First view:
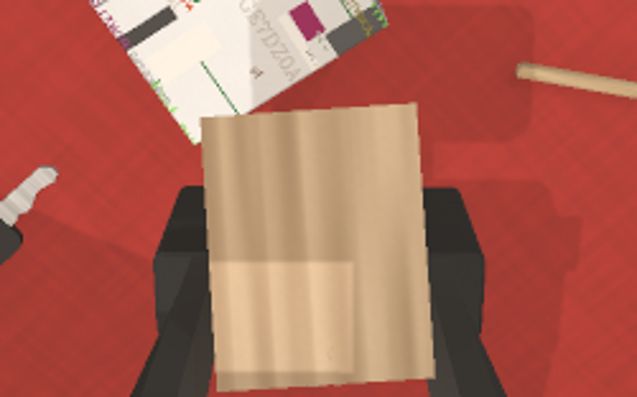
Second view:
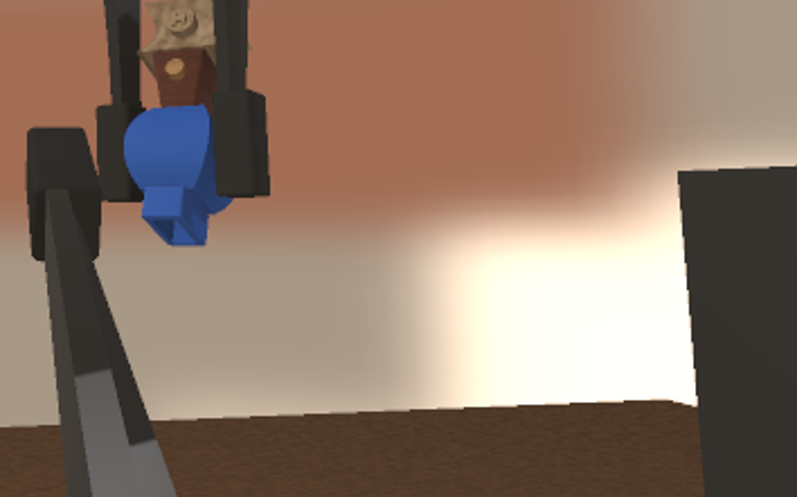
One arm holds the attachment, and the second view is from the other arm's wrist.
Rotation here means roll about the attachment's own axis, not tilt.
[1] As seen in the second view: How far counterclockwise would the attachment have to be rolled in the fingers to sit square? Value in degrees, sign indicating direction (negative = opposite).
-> 4
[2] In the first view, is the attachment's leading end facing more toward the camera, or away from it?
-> away
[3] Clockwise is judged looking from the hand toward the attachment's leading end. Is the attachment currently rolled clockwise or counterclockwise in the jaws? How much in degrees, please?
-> counterclockwise, 4°
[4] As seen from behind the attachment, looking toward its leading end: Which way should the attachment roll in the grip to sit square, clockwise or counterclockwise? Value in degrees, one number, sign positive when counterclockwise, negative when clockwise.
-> -4
